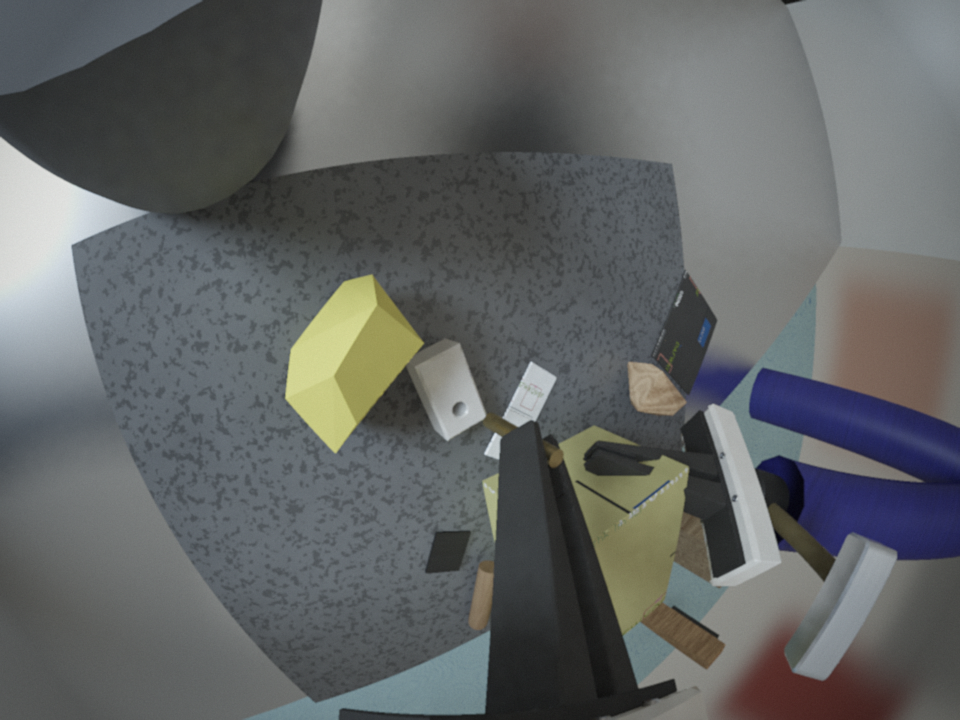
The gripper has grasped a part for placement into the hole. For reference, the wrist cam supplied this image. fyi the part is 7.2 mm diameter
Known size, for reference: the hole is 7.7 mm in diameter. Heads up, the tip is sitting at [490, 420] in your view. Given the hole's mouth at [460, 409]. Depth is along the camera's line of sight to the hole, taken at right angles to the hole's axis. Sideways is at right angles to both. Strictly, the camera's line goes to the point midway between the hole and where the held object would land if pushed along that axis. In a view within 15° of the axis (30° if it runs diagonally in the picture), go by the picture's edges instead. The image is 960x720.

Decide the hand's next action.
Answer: Swing the part's tail end 6° toward the camera, pivoting on its tip. Shift the part 3.3 mm down in the image. Then guide it straight in.

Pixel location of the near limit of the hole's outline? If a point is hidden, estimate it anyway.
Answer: [454, 405]

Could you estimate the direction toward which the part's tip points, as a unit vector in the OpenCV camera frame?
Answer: [-0.56, -0.22, 0.80]

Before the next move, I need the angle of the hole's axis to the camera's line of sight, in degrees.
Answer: 32°

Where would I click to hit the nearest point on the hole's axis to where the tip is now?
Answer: [485, 426]

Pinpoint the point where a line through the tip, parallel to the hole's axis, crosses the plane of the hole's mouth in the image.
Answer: [464, 404]

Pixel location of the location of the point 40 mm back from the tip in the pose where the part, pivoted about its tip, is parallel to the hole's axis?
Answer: [547, 455]

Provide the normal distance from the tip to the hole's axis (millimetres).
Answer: 3.3 mm
